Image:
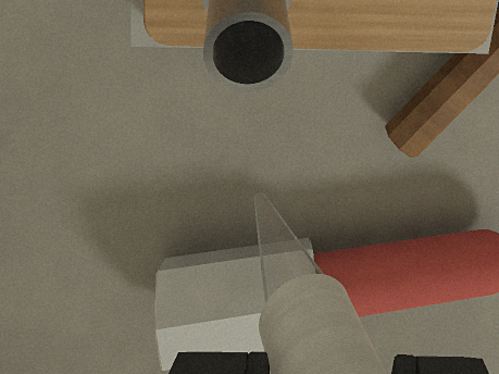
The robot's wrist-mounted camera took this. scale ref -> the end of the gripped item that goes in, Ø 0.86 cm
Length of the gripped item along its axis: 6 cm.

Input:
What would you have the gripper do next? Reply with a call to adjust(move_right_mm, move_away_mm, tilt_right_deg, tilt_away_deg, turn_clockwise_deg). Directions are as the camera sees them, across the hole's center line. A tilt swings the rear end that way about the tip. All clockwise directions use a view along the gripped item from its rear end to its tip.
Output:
adjust(-0.9, -20.9, -10, 7, 0)
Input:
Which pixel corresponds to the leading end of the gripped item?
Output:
[259, 197]
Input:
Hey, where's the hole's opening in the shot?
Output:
[248, 52]
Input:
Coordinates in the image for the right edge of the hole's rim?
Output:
[284, 50]
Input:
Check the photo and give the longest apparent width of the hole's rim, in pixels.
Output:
72
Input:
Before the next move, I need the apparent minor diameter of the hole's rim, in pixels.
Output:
63
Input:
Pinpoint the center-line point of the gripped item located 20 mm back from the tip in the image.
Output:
[292, 282]
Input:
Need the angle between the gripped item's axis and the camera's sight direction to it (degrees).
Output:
33
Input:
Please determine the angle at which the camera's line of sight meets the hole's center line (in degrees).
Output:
27
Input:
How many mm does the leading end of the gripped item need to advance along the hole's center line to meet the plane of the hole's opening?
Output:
6.7 mm
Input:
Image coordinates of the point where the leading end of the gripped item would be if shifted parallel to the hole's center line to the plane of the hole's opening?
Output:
[258, 170]
